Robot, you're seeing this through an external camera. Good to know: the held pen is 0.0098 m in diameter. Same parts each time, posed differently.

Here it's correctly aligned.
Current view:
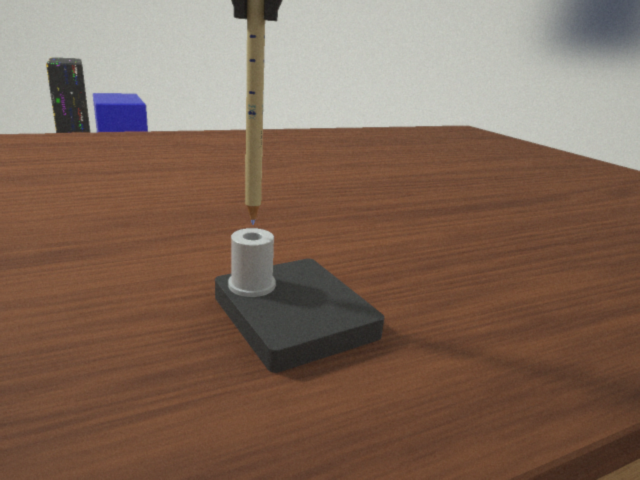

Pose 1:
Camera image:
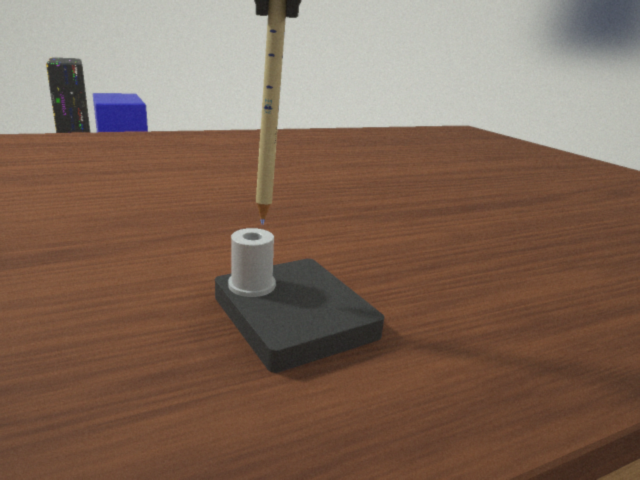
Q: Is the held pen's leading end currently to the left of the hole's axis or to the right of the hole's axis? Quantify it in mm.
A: right, 5.8 mm
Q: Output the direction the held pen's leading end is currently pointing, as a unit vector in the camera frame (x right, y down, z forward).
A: [-0.10, 0.95, 0.28]

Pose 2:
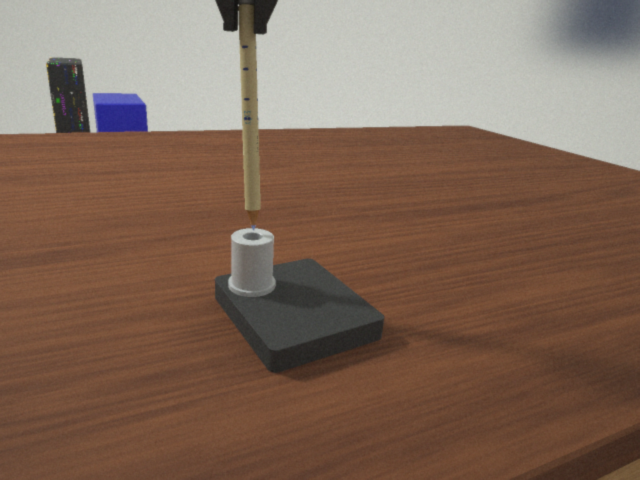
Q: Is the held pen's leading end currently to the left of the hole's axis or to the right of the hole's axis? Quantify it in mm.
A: right, 0.4 mm
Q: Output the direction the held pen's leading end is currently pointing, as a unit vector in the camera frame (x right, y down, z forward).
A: [0.00, 0.97, 0.26]

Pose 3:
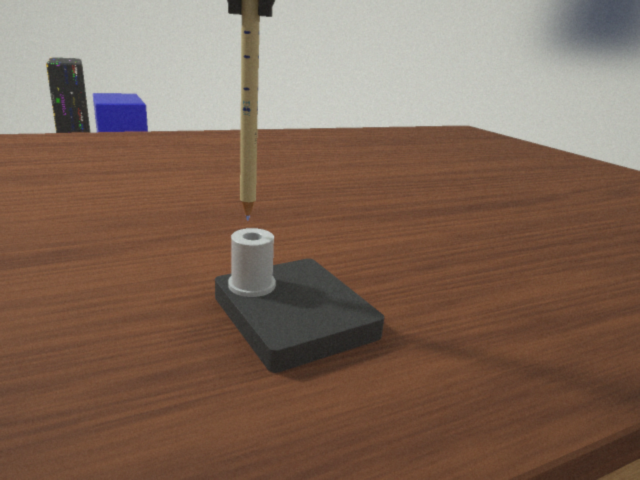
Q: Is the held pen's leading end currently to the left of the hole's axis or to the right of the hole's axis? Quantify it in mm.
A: left, 3.3 mm
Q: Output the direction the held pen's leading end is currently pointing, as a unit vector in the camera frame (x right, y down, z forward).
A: [-0.07, 0.91, 0.41]

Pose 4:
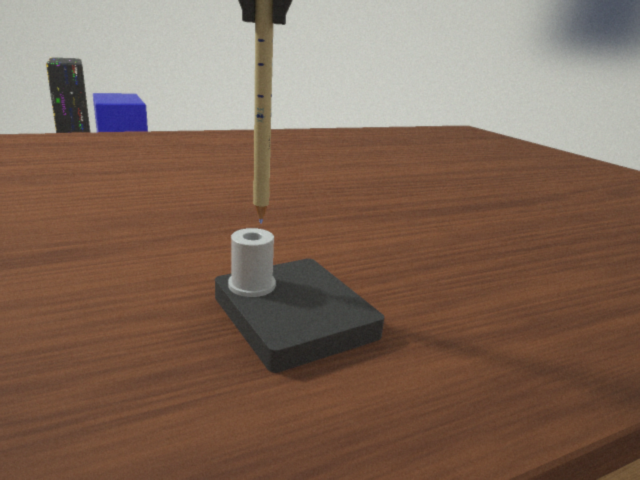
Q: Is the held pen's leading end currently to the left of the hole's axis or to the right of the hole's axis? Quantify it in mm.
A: right, 5.1 mm
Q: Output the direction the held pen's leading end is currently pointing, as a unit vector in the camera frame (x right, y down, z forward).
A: [-0.06, 0.89, 0.45]

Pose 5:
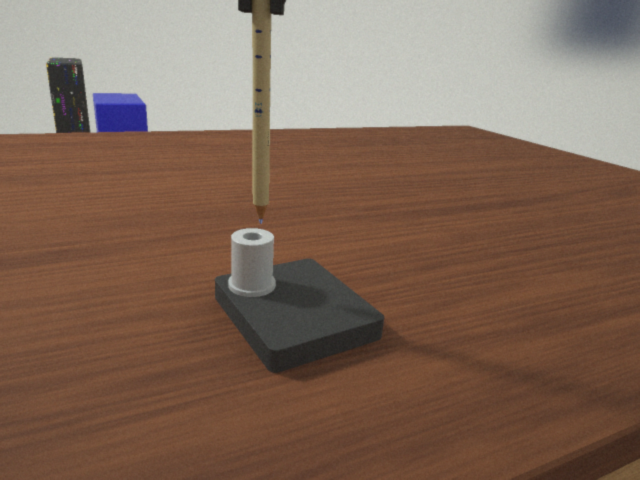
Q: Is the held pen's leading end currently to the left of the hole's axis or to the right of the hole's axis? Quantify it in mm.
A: right, 4.9 mm
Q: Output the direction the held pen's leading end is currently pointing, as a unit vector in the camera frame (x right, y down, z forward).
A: [-0.05, 0.89, 0.45]

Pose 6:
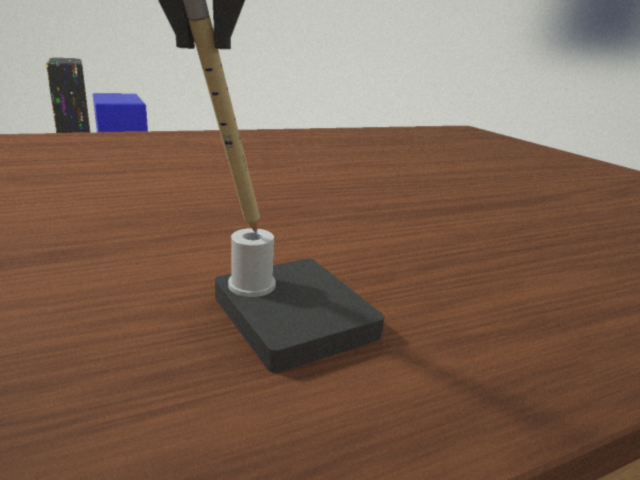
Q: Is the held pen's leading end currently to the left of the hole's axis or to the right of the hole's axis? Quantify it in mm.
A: right, 2.3 mm
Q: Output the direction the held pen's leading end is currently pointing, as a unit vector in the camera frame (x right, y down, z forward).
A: [0.12, 0.74, 0.66]

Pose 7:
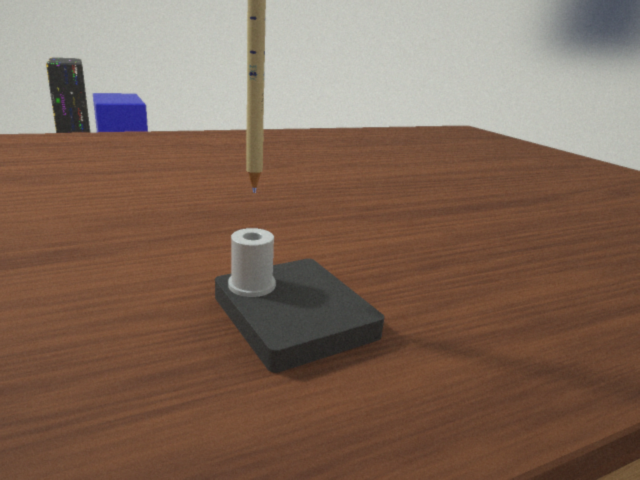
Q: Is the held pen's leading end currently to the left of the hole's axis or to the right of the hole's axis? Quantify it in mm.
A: right, 0.5 mm
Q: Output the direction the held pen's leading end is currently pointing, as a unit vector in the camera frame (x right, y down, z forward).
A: [-0.06, 0.92, 0.38]
